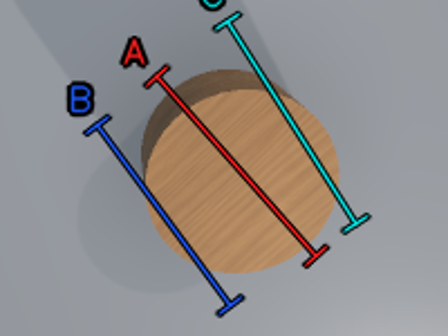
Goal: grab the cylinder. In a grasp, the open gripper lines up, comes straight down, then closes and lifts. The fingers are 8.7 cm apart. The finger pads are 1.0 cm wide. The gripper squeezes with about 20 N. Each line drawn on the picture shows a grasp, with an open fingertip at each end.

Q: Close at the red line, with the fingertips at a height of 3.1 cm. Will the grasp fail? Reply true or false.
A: false
